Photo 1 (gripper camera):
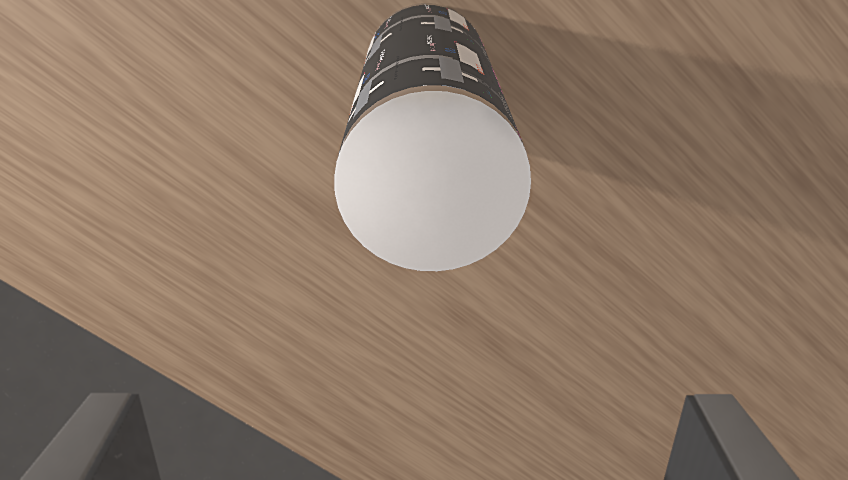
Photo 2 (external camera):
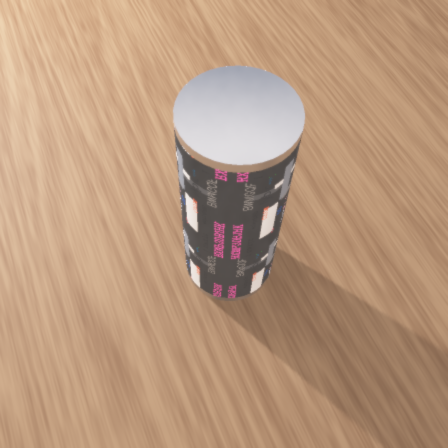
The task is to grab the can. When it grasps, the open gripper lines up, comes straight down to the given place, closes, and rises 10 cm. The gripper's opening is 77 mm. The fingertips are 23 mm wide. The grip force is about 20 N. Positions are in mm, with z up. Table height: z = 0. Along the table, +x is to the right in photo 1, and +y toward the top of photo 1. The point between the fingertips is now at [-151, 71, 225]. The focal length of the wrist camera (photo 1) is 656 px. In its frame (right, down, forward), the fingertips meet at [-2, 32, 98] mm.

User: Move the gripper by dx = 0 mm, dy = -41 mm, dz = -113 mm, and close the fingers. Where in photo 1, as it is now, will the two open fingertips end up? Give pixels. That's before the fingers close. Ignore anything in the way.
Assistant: [300, 278] and [532, 279]

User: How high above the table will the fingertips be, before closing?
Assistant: 112 mm

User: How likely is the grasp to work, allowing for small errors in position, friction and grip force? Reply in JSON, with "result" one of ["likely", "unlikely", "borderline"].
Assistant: {"result": "unlikely"}
